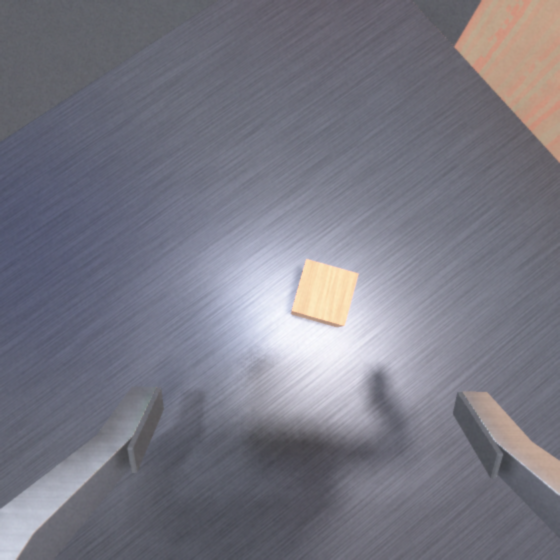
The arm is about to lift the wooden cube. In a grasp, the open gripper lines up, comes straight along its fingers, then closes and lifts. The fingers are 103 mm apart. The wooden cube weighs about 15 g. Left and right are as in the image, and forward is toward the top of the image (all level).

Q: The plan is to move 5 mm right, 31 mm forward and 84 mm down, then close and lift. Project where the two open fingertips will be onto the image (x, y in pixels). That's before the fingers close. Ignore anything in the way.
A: [217, 321] and [395, 324]

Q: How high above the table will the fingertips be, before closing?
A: 9 mm

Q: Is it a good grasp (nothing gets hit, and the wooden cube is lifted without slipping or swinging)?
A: No

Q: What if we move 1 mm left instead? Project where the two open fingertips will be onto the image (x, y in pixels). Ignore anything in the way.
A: [159, 398] and [450, 402]

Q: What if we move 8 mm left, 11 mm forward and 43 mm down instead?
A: [174, 360] and [395, 363]

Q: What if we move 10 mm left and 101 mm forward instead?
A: [148, 133] and [411, 136]
